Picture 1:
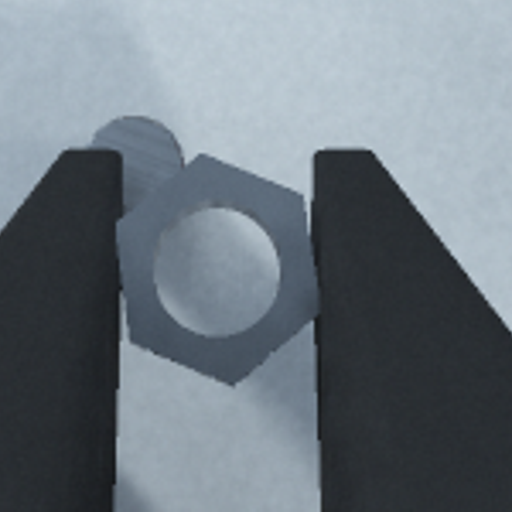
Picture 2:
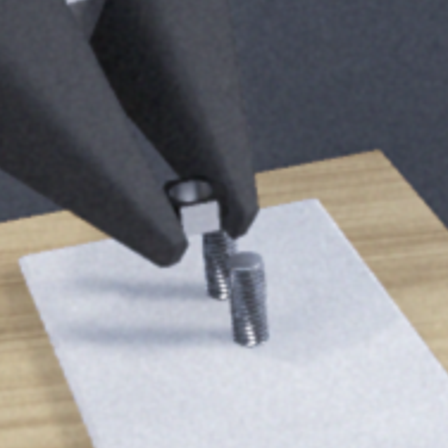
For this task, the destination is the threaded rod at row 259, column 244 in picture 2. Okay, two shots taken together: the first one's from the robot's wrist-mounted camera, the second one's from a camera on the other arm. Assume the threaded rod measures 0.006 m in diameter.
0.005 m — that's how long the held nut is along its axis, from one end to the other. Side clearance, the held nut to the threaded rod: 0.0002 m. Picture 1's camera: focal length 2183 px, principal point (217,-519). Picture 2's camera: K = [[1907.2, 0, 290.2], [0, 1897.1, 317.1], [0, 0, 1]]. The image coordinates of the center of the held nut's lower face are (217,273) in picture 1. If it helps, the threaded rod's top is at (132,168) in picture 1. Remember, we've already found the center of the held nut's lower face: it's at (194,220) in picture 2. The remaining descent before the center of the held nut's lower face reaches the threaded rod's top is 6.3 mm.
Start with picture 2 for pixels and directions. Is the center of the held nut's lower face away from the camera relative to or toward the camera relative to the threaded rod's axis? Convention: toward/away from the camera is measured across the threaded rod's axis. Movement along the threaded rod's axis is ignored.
away
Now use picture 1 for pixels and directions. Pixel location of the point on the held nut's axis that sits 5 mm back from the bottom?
(217,267)
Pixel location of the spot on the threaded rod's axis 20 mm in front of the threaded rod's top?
(116,122)
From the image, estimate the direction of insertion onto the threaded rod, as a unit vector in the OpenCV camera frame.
[0.00, 0.40, 0.92]
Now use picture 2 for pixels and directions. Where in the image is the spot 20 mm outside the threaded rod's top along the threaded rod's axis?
(235,142)
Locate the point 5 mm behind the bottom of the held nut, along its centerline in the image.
(191,191)
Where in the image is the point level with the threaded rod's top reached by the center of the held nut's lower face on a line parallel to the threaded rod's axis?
(197,256)
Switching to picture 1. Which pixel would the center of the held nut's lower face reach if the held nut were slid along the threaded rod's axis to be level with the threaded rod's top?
(217,281)
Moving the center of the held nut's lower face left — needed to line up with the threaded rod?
yes
